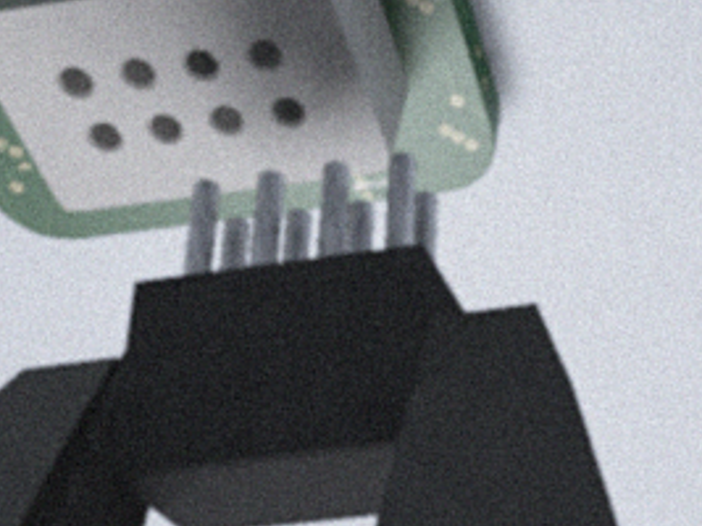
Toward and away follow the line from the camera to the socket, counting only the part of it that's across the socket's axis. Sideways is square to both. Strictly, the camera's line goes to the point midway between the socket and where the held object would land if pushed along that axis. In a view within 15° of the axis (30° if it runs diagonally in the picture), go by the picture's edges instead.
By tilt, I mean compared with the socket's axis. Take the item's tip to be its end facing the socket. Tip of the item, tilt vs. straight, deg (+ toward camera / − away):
15°
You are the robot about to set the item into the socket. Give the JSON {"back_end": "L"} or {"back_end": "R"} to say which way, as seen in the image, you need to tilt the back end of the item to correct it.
{"back_end": "L"}
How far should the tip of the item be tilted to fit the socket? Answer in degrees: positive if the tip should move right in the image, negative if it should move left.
+11°
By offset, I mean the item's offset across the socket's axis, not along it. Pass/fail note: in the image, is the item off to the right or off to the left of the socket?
Off to the right
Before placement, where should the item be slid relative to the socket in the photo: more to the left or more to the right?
It should be slid more to the left.
